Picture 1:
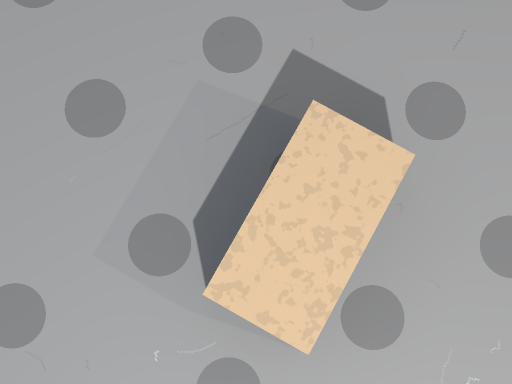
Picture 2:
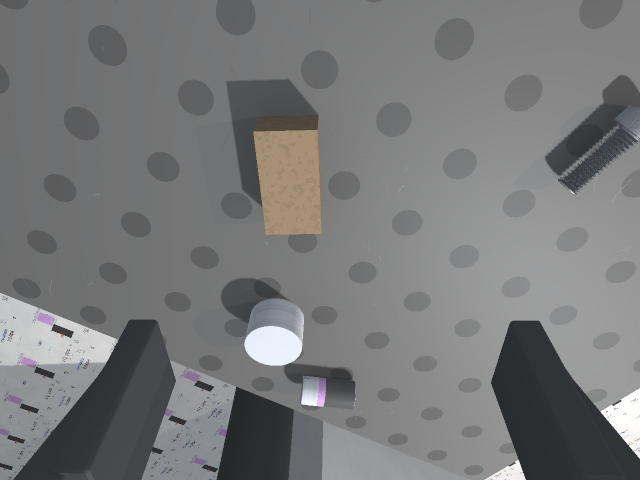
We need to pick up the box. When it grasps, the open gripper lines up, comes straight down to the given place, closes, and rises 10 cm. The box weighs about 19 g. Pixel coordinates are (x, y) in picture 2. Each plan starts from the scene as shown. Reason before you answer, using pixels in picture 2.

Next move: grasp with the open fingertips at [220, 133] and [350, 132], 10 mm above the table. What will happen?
Way in: clear.
The fingers overlap it by 17 mm from their tips.
Width at the pads: 38 mm
Once gripped, the pads press on it head-on.
Weight: about 19 g
Center of mass: [291, 176], 31 mm horizontally from the middle of where it's gripped
The pads can hold that.
Answer: It's held firmly, and lifts cleanly.

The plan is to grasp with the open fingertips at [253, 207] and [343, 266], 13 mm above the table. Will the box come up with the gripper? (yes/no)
Way in: clear.
The fingers overlap it by 14 mm from their tips.
They only catch its edge, so the first finger pushes it aside.
Answer: no
